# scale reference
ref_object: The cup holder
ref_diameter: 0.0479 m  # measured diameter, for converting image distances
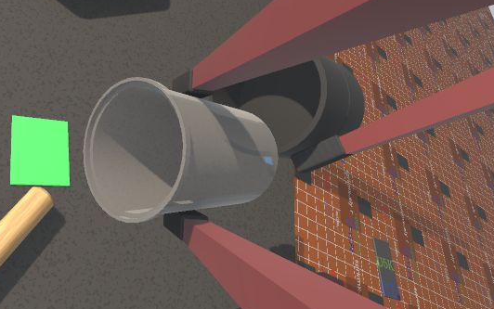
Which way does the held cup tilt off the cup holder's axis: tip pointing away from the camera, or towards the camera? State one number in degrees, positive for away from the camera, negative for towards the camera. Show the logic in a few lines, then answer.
If it were straight, the held cup would be seen about 31° from end-on
It's seen about 30° from end-on
Its tail end leans 31 - 30 = 1° towards the camera, so its tip points away from the camera
=> +1
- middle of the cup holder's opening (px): (260, 94)
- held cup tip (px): (231, 156)
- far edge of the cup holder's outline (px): (213, 88)
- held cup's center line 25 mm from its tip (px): (195, 153)
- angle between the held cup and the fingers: 56 degrees
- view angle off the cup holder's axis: 29 degrees
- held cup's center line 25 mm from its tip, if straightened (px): (194, 153)
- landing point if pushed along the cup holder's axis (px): (246, 157)
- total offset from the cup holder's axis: 27.3 mm
